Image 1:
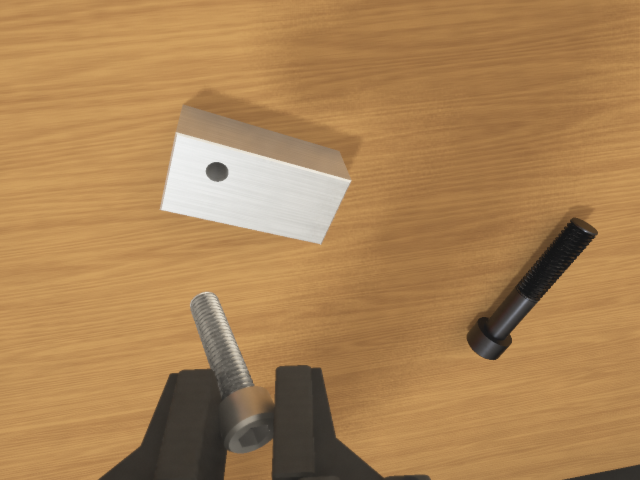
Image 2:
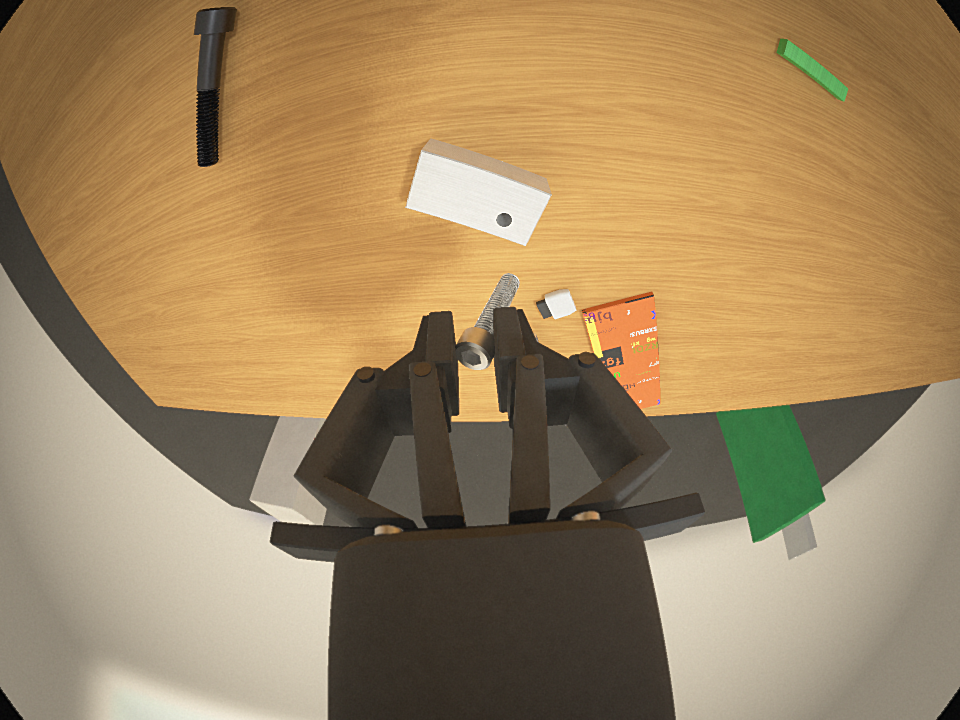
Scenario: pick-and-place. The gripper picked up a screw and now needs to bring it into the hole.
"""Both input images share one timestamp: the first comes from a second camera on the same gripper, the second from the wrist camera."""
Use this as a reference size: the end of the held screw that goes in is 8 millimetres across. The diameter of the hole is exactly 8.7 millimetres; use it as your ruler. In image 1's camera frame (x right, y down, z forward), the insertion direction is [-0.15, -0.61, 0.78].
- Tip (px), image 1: (203, 302)
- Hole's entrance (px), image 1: (217, 172)
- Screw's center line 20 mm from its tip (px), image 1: (223, 355)
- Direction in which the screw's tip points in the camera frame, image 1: [-0.44, -0.55, 0.71]
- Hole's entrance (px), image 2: (504, 220)
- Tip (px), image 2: (510, 281)
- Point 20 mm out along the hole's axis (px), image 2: (504, 237)
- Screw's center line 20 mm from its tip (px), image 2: (494, 312)
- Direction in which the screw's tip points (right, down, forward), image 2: [0.34, -0.71, 0.62]
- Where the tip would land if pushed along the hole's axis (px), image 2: (508, 212)
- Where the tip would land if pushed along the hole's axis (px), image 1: (212, 182)

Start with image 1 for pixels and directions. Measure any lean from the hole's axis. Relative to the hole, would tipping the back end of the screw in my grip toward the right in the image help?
No

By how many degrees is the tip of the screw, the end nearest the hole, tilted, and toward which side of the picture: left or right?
17° to the left

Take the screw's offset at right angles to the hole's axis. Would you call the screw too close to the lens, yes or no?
No

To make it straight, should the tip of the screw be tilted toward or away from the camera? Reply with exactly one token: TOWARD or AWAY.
TOWARD

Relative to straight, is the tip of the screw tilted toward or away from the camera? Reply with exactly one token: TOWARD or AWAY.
AWAY

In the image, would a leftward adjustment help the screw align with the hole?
No

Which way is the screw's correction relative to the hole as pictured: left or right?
Right

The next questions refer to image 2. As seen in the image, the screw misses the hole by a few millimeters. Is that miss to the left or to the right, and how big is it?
To the right, 2.4 mm

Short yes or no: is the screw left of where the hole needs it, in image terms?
No
